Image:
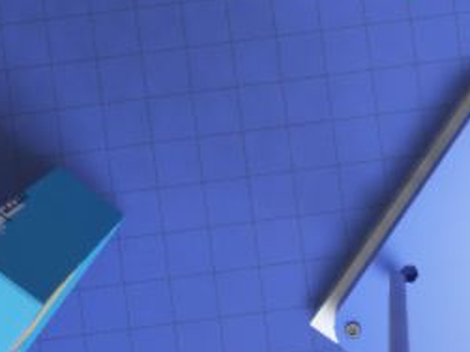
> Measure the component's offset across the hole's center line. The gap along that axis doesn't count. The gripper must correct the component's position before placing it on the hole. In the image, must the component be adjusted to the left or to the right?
To the right

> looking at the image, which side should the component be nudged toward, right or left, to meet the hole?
right
